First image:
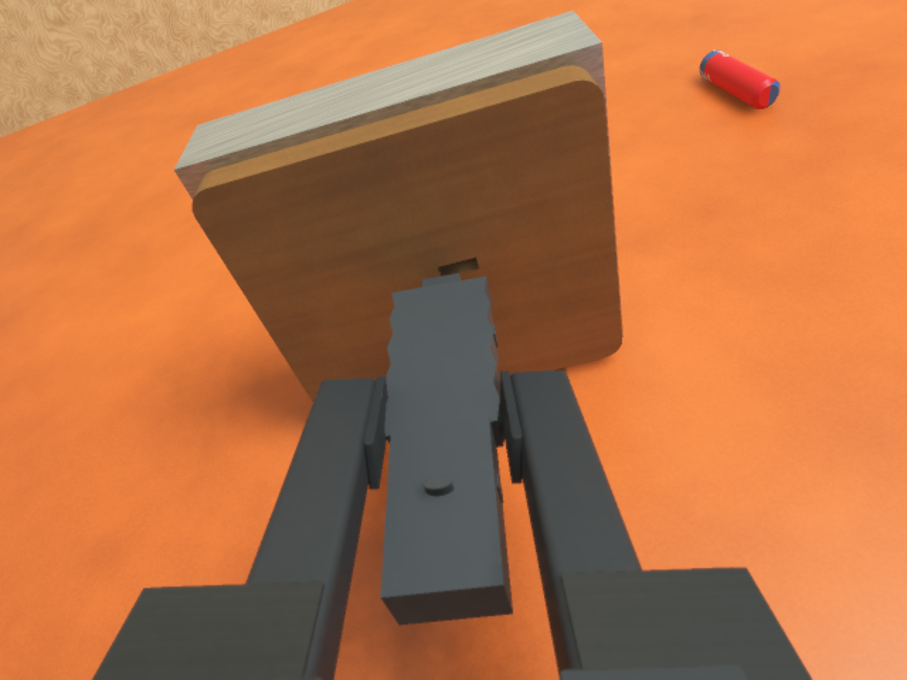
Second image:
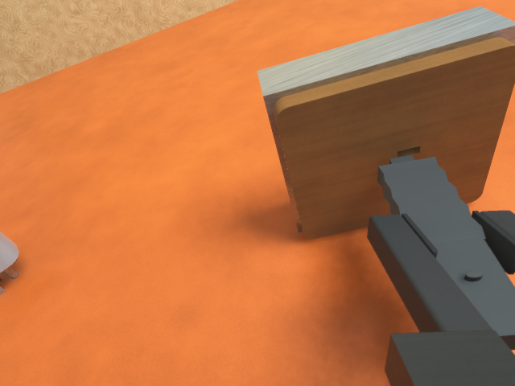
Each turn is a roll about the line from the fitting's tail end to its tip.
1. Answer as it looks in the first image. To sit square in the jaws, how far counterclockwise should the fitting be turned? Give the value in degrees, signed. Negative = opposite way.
-9

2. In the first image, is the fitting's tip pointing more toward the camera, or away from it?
away
